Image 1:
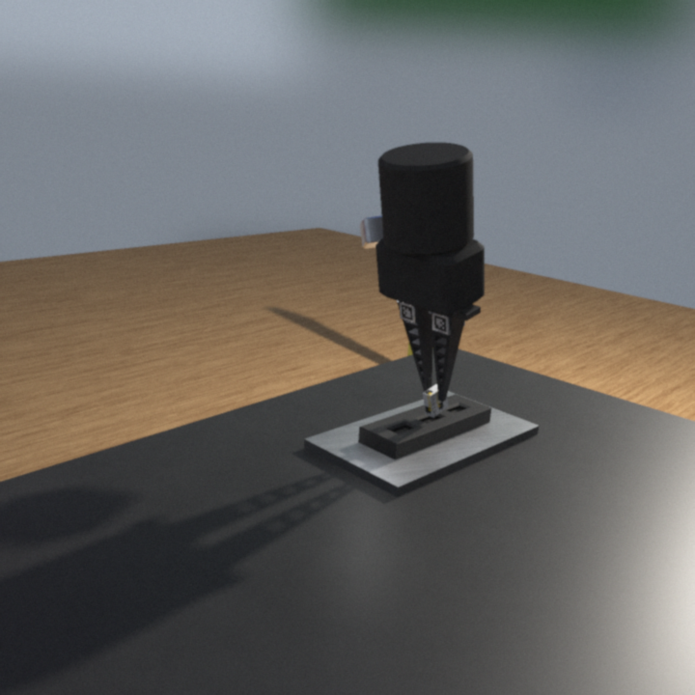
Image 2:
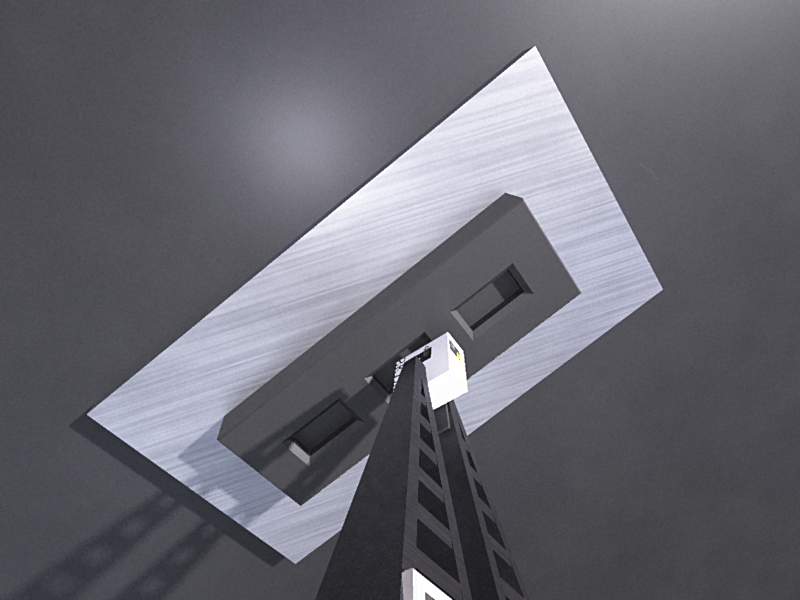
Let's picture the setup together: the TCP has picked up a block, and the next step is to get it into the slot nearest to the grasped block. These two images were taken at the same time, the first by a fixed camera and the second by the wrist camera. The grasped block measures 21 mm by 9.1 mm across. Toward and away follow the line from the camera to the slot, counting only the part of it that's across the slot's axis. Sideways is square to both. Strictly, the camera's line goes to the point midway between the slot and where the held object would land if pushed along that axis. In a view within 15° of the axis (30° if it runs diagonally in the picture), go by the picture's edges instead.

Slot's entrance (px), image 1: x=430, y=417
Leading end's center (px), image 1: x=437, y=411
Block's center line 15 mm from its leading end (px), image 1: x=435, y=396
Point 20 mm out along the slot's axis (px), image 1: x=432, y=396
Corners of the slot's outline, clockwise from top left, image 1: x=417, y=418, x=433, y=412, x=443, y=416, x=426, y=422
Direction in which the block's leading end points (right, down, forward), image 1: [0.16, 0.89, 0.43]
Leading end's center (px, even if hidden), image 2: x=429, y=356
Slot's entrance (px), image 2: x=406, y=369
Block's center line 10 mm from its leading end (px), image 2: x=429, y=373
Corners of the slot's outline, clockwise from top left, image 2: x=372, y=378, x=423, y=339, x=440, y=359, x=390, y=398
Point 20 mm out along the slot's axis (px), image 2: x=418, y=400
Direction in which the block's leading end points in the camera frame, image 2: [0.06, -0.44, 0.89]
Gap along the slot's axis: 3 mm
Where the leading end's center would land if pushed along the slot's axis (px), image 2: x=427, y=351
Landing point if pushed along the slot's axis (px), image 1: x=436, y=414

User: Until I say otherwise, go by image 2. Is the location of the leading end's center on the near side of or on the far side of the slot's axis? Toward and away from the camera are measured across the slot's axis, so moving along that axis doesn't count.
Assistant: Near side

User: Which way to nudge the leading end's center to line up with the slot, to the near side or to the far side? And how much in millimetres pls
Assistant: 3 mm to the far side

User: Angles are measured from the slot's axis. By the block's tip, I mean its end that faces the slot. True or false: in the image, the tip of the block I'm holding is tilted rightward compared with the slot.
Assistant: True

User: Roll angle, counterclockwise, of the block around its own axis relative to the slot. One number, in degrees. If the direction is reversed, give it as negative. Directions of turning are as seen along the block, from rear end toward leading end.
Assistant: 0

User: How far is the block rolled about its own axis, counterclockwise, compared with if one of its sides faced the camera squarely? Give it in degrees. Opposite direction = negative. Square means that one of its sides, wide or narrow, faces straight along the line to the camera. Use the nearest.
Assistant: 36

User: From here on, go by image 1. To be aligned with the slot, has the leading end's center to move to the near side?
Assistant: Yes

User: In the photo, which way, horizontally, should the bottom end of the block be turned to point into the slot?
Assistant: Left
